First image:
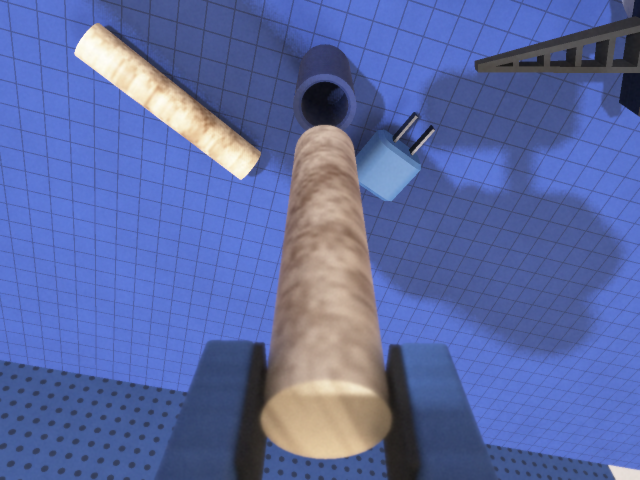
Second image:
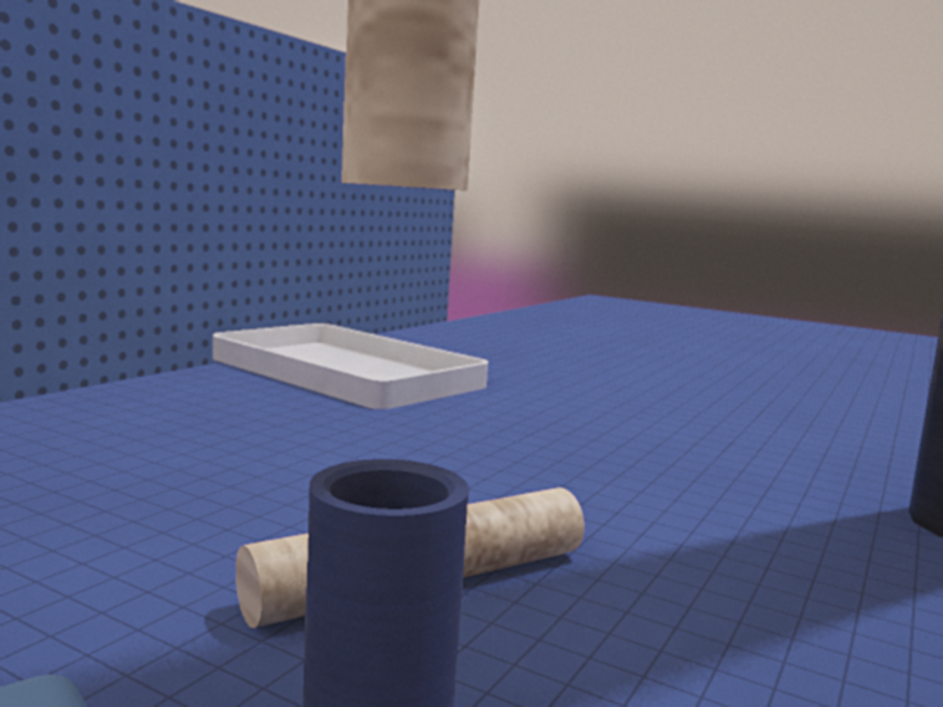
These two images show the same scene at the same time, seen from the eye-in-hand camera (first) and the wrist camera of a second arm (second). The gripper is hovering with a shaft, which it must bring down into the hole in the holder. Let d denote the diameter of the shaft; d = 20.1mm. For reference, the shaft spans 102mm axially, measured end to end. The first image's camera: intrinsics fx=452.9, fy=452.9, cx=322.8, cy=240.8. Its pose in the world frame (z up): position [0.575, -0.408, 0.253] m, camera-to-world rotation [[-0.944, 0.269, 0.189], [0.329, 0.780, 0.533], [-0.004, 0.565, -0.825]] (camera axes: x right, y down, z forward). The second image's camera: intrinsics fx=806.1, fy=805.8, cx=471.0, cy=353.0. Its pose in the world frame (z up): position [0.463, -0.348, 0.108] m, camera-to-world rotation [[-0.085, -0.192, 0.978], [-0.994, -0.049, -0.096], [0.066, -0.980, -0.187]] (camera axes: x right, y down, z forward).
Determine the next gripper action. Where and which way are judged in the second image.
It's lined up and straight, so guide it straight in.
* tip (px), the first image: (324, 153)
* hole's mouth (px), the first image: (324, 106)
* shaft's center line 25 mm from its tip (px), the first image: (324, 188)
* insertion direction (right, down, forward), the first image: [0.00, -0.57, 0.82]
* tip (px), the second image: (405, 186)
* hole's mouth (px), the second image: (389, 484)
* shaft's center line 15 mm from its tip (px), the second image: (409, 89)
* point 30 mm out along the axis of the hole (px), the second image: (398, 311)
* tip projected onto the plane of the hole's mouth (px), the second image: (390, 484)
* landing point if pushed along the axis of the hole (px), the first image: (324, 106)
